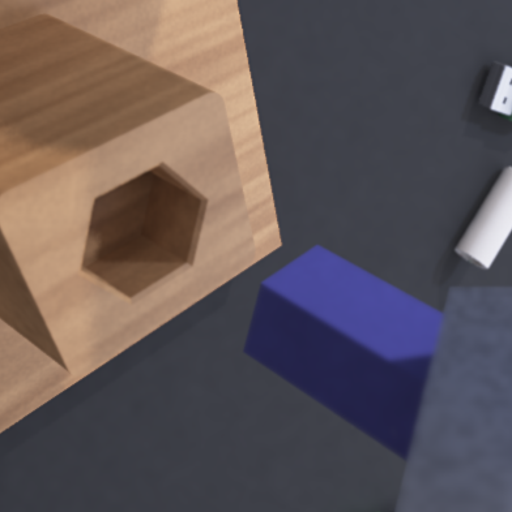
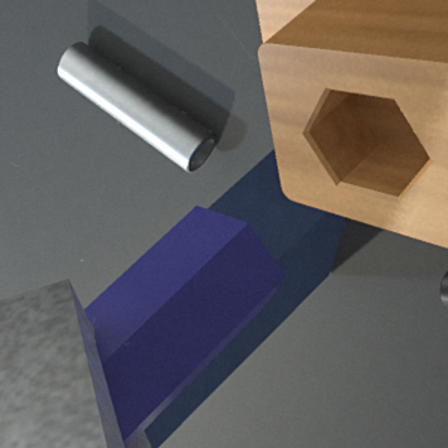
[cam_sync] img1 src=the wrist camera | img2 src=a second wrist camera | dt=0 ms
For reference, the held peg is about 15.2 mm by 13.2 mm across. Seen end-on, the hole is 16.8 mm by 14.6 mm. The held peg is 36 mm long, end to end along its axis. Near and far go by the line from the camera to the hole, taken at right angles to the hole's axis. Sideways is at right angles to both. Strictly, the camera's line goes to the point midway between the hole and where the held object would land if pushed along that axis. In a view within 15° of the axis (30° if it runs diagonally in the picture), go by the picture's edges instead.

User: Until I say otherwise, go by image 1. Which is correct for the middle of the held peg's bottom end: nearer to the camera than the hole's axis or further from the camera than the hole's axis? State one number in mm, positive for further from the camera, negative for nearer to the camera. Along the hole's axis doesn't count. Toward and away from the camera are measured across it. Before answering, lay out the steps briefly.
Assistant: Image 1: tip at (298, 311), hole at (147, 235)
Image 2: tip at (232, 255), hole at (362, 146)
Let g be the gap along the axis, d the offset away from image 1's camera, and s the offset downward in image 1
s ≈ -1.5 mm
In image 1 it looks 16.6 mm out along the axis: 0.69 g + 0.73 d + 0.01 s = 16.6
In image 2 it looks 18.2 mm out along the axis: 0.75 g - 0.2 d - 0.63 s = 18.2
Solving: g = 23.2 mm, d = 0.8 mm
Final answer: 0.8
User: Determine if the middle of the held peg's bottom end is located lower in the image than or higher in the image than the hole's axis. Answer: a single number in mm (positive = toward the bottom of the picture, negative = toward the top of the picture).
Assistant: -1.5
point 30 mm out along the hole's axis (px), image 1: (333, 349)
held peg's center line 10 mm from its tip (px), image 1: (368, 353)
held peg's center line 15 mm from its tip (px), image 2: (148, 337)
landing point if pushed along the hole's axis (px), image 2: (350, 144)
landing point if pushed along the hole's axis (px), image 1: (159, 227)
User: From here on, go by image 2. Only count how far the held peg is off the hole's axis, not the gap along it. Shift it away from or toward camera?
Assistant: Toward
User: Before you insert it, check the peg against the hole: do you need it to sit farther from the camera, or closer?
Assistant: Closer
